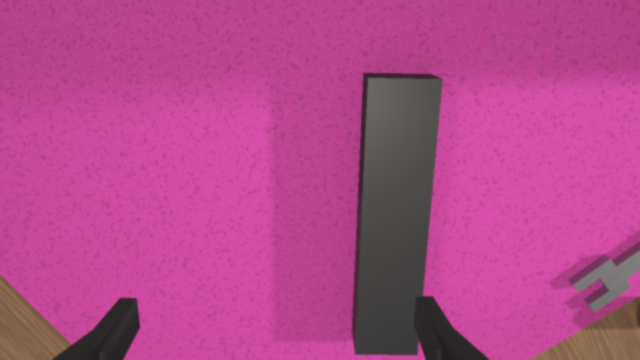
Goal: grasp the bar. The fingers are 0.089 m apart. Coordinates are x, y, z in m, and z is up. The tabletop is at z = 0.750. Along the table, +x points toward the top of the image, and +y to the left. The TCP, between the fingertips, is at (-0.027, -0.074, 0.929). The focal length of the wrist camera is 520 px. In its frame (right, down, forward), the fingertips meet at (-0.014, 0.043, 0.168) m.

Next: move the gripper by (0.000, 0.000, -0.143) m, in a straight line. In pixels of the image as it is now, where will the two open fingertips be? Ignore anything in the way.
(214, 178) and (366, 178)

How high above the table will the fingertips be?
0.036 m

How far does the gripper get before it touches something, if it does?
All the way
